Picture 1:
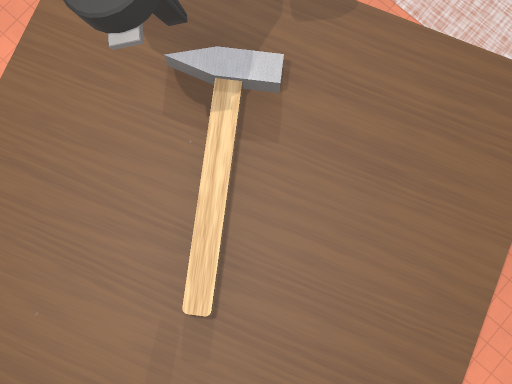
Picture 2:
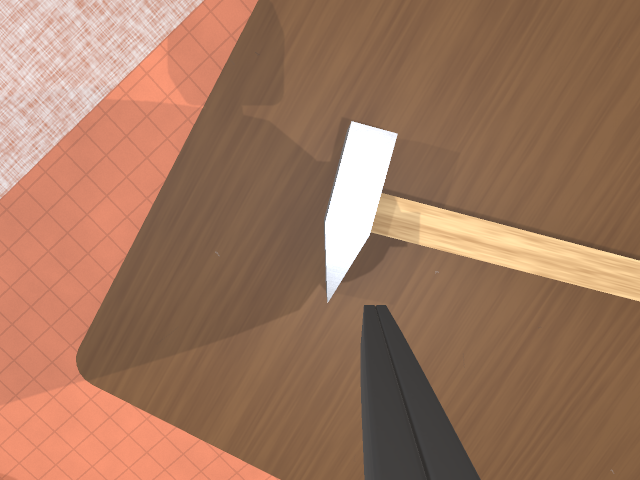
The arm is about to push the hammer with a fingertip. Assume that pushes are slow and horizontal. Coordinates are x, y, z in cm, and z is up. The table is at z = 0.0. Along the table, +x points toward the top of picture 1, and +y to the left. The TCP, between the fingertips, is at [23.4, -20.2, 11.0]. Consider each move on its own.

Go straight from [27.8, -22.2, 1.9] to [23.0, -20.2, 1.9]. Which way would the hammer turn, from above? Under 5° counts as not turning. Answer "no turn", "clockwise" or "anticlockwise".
anticlockwise

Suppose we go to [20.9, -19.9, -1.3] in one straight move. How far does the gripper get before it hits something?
About 11.1 cm

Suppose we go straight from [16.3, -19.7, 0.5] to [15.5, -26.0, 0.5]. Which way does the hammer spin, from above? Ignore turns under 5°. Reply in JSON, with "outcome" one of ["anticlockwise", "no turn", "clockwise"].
{"outcome": "anticlockwise"}

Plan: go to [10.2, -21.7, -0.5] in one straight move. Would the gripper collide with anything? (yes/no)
yes

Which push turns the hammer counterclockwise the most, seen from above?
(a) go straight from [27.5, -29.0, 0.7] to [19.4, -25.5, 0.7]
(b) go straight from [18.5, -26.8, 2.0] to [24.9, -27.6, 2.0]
(b)

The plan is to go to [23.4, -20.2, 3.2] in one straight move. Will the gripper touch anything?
No.

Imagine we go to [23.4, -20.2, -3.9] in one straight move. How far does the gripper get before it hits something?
About 8.3 cm

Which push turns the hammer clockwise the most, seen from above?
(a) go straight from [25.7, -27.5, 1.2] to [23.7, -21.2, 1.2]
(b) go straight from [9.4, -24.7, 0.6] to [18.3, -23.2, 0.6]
(b)

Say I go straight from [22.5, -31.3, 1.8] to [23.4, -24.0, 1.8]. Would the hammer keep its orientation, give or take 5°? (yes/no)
no

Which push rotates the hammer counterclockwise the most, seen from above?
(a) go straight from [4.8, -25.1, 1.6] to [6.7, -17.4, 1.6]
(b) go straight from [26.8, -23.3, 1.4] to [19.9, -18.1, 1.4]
(b)
